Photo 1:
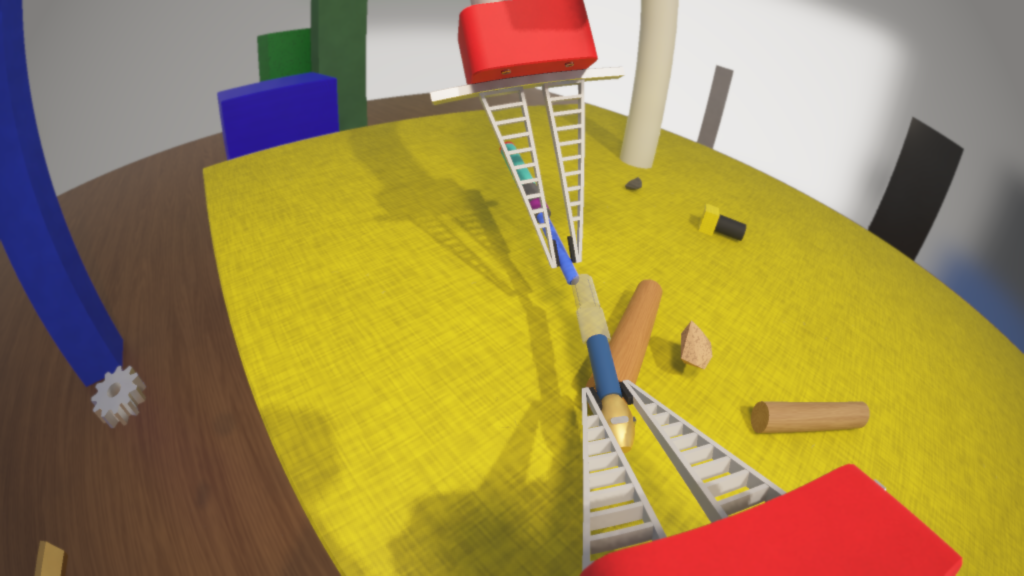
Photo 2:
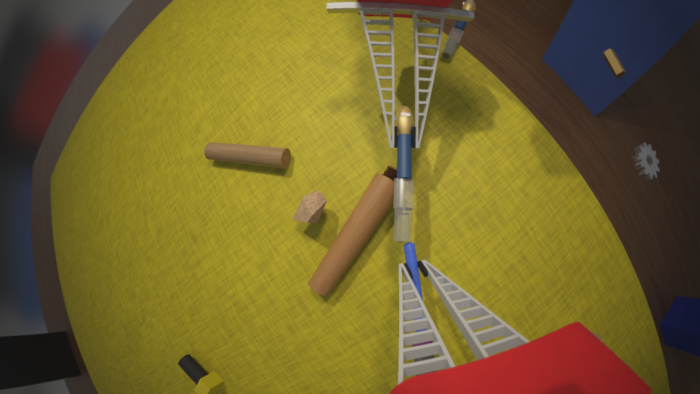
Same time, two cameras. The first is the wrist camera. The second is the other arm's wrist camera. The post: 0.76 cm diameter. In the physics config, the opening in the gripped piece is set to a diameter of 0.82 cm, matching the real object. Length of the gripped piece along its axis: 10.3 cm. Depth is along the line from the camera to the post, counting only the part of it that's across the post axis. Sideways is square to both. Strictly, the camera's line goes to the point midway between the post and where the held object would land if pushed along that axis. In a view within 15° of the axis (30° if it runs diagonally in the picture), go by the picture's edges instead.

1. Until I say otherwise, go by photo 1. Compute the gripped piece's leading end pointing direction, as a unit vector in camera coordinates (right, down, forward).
[-0.04, -0.67, 0.74]
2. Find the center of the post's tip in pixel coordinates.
(574, 281)
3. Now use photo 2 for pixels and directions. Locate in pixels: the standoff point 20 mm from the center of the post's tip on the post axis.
(403, 214)
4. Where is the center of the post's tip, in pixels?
(408, 243)
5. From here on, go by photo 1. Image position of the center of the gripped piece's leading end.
(581, 282)
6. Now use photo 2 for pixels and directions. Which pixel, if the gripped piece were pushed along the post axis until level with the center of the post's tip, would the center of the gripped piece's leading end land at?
(402, 244)
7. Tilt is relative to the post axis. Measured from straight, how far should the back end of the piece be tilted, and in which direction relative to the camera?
3.8°, away from the camera
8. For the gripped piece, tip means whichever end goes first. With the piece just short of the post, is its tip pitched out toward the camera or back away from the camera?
Back away from the camera
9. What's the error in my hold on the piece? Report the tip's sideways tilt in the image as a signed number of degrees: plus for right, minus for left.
-11.5°
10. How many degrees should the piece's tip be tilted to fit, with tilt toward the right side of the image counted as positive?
11.5°
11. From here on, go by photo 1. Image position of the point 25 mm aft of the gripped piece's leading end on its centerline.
(589, 313)
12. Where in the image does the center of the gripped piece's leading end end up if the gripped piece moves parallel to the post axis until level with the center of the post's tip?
(580, 280)
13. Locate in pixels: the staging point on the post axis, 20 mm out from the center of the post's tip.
(586, 308)
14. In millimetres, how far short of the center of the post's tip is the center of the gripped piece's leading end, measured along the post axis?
1.3 mm
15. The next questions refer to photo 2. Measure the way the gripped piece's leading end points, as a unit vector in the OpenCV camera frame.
[-0.07, 0.97, -0.23]
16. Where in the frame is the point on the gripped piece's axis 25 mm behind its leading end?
(403, 205)
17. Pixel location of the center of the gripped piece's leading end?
(402, 242)
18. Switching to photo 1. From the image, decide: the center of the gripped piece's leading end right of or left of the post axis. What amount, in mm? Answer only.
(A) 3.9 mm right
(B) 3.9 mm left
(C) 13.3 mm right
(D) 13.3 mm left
A
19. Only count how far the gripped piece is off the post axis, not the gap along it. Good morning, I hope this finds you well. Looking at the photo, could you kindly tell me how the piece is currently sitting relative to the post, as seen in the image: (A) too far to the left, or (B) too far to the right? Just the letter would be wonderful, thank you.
B
